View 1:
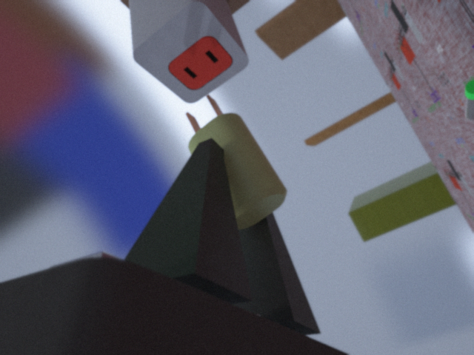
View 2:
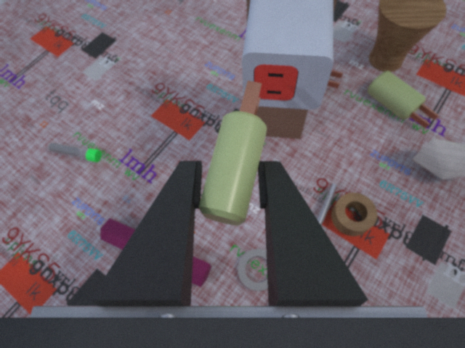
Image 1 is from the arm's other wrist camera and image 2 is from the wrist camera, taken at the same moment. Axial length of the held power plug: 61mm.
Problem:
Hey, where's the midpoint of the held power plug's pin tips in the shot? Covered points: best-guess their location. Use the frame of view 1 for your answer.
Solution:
[200, 106]
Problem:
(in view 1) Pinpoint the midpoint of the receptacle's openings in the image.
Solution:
[201, 64]
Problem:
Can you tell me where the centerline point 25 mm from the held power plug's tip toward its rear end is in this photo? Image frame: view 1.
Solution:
[221, 144]
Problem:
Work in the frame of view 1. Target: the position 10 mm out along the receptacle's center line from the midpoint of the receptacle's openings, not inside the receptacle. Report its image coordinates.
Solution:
[204, 79]
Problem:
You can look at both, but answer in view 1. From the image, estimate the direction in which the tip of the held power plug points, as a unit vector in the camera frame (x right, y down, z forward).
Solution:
[-0.42, -0.76, 0.50]
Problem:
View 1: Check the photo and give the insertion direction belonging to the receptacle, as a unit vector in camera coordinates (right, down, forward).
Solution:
[-0.21, -0.81, 0.55]
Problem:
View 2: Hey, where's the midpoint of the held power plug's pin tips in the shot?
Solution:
[254, 89]
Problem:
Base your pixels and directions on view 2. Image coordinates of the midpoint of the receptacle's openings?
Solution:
[274, 84]
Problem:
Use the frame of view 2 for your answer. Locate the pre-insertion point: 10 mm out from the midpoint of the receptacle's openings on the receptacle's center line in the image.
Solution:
[273, 100]
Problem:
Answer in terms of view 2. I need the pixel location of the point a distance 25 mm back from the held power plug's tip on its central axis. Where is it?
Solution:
[241, 139]
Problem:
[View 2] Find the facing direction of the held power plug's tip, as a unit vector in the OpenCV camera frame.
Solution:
[0.24, -0.94, 0.24]
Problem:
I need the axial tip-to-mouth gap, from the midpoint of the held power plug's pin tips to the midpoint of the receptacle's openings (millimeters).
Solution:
13 mm
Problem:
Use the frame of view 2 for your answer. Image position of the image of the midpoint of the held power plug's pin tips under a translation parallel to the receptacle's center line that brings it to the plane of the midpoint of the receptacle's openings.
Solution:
[256, 68]
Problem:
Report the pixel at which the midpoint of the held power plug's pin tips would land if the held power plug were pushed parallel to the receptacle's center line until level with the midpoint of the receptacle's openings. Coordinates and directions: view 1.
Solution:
[196, 88]
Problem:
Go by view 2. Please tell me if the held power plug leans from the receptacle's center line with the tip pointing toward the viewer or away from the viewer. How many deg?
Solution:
toward, 10°
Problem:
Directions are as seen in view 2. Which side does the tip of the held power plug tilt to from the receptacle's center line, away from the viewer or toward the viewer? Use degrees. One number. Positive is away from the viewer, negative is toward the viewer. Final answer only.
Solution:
-10
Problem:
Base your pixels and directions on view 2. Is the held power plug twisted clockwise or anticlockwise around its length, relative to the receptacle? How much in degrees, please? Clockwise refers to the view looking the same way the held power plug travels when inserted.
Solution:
clockwise, 3°
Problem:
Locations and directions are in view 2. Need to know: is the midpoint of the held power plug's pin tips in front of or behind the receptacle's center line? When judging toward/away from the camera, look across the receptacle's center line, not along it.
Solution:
in front
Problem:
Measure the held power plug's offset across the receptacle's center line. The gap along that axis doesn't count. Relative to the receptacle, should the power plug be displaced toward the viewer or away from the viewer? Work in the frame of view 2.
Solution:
Away from the viewer
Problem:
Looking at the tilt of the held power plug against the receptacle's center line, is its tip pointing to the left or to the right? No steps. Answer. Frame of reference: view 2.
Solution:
right
